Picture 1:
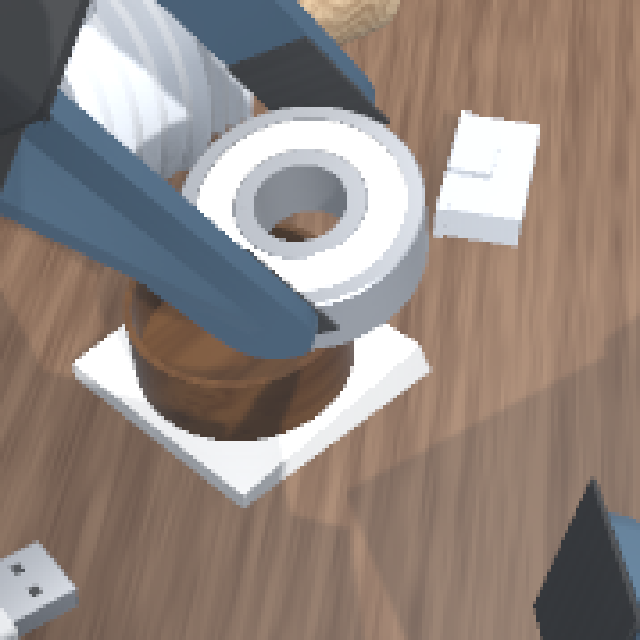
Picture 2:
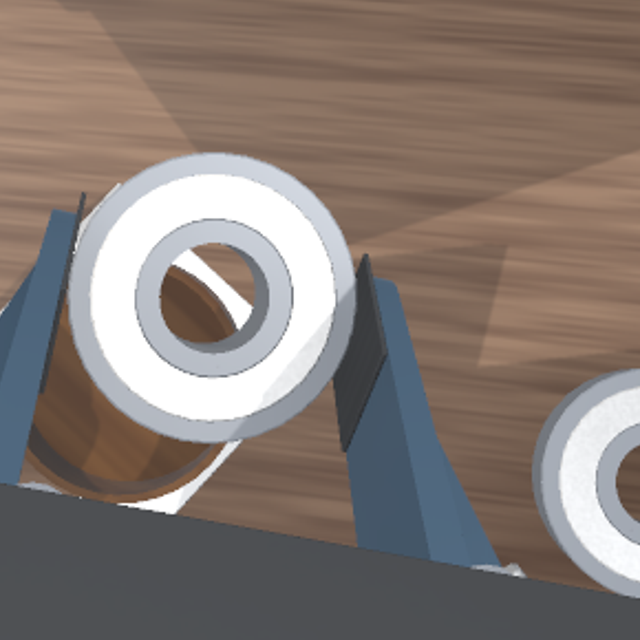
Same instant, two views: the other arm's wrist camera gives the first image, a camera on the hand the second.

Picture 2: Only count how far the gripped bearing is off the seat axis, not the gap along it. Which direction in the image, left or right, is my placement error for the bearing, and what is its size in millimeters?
Right, 14.9 mm
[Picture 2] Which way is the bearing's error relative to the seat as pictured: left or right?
Right
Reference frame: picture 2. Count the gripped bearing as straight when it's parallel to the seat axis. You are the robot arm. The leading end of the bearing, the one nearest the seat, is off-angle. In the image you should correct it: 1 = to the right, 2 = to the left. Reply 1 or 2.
1
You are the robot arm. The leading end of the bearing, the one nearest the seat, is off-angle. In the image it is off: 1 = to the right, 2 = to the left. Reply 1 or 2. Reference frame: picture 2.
2
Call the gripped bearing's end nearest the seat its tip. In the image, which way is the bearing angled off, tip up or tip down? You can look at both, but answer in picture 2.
Tip up
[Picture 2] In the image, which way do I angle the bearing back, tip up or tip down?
Tip down
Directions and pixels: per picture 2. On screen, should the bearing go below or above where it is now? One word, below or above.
below
